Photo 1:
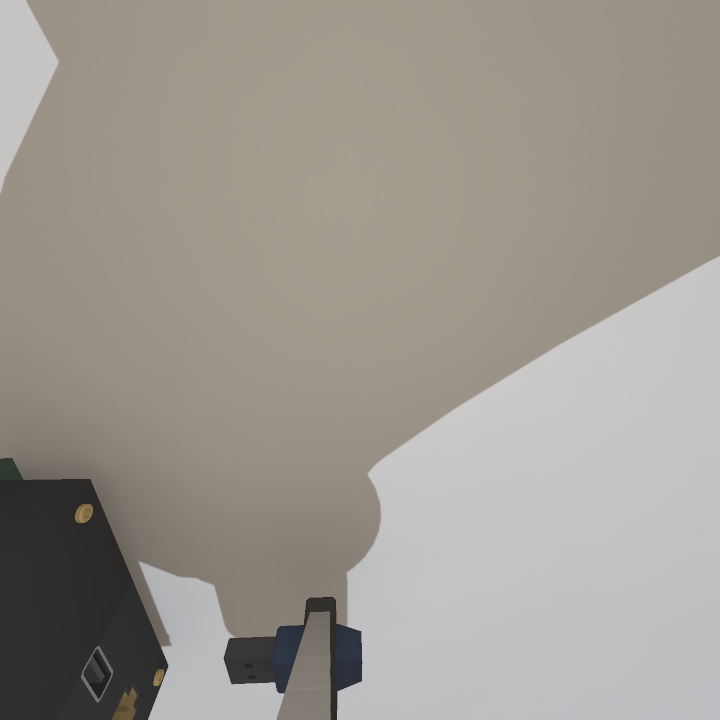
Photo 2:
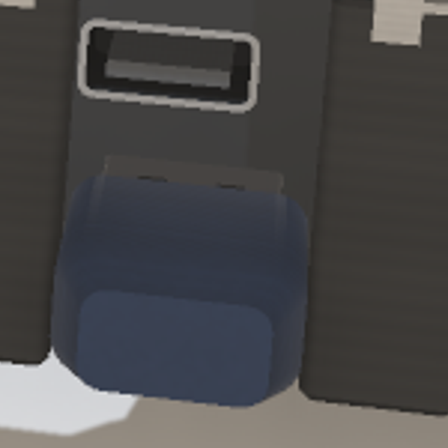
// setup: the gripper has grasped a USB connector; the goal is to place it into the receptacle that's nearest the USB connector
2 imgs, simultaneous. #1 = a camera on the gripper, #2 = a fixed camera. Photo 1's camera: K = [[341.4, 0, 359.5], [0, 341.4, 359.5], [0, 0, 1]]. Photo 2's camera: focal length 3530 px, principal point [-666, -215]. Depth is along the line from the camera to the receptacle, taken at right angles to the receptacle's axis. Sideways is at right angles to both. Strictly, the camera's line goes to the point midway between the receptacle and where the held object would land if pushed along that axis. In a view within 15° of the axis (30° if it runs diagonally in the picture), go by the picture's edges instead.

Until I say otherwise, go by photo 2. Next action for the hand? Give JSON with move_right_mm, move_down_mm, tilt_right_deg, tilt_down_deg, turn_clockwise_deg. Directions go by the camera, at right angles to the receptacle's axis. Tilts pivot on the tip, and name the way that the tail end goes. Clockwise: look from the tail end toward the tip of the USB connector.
{"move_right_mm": -3.3, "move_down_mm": -0.3, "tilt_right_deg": -1, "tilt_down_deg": 0, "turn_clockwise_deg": 0}
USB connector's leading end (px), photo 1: [229, 661]
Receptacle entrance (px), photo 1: [98, 674]
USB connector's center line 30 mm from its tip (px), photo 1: [348, 656]
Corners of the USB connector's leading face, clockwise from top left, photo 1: [228, 637], [236, 663], [230, 684], [222, 659]
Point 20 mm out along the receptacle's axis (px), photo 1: [178, 671]
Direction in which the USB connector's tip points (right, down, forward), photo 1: [-1.00, 0.01, -0.03]
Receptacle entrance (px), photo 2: [168, 65]
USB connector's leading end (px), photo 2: [191, 192]
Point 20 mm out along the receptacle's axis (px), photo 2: [154, 133]
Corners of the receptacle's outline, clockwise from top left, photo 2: [88, 25], [253, 41], [248, 105], [84, 89]
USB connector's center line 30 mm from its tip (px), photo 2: [175, 331]
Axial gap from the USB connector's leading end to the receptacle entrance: 33 mm
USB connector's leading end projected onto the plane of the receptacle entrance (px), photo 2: [210, 72]
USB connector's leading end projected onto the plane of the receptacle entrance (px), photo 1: [94, 666]

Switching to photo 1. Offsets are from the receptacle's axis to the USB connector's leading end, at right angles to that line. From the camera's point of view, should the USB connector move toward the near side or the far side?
Toward the far side.
